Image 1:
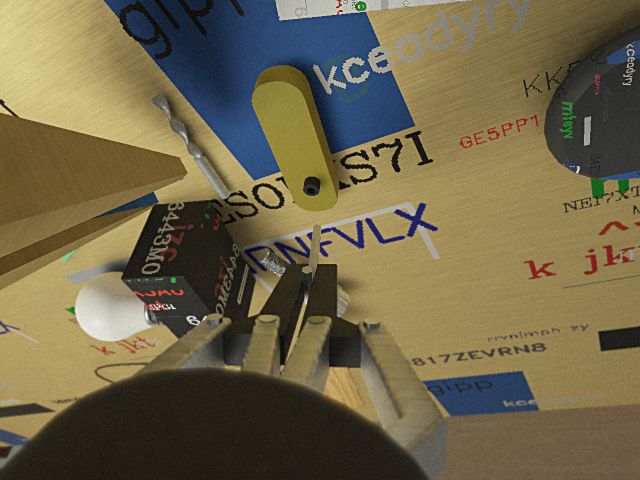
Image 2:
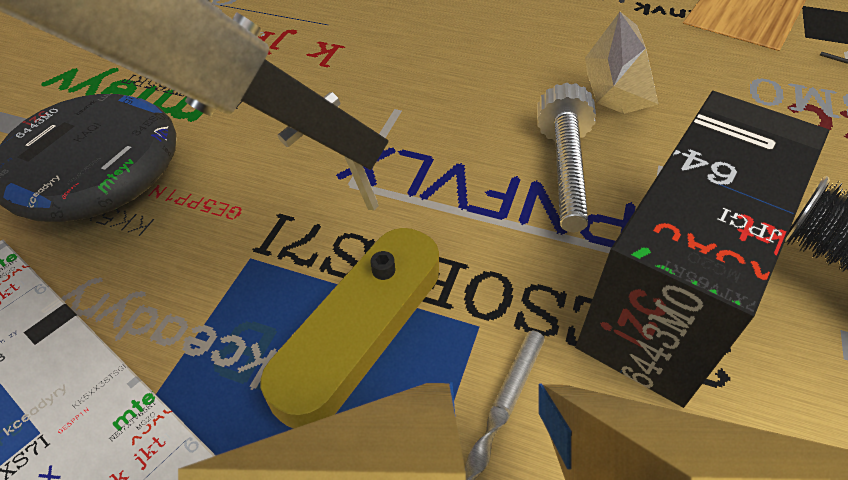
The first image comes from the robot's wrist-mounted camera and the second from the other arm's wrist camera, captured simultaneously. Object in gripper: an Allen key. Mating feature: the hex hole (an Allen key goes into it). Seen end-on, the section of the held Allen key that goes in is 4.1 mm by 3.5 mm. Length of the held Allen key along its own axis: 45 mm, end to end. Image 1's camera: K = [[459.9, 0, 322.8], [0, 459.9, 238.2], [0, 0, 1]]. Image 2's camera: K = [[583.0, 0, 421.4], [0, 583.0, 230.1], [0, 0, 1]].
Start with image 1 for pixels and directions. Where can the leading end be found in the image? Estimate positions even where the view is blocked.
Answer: [317, 227]
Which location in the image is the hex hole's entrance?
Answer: [311, 190]
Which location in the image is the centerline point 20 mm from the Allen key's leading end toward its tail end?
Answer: [314, 257]
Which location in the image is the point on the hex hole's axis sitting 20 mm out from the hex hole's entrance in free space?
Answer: [306, 222]
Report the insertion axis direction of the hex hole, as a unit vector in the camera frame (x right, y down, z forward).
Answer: [0.09, -0.78, 0.62]
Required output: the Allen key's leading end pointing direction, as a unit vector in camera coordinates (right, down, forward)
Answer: [0.06, -0.64, 0.76]
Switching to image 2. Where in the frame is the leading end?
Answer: [372, 205]
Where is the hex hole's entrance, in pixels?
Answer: [382, 259]
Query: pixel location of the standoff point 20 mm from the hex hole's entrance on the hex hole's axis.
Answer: [377, 219]
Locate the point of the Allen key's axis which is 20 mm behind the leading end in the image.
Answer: [354, 163]
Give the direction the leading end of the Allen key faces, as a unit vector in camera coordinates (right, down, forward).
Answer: [0.18, 0.55, 0.81]
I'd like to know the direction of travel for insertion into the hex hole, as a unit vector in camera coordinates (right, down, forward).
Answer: [0.02, 0.65, 0.76]
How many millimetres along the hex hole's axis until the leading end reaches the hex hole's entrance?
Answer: 20.2 mm
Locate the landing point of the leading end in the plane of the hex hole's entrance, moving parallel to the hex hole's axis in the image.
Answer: [378, 247]
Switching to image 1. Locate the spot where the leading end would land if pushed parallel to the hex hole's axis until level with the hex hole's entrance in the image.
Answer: [321, 195]
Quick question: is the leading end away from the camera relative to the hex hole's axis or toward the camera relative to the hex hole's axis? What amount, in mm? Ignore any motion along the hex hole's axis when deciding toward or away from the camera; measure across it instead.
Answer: away, 1.8 mm
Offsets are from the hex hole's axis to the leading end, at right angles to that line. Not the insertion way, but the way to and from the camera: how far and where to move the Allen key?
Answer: 1.8 mm closer to the camera
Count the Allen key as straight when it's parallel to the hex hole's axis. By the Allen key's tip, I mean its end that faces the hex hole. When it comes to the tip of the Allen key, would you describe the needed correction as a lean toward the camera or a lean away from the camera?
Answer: Toward
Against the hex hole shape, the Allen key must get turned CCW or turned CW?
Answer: CCW
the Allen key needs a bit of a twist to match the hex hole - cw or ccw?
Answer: ccw
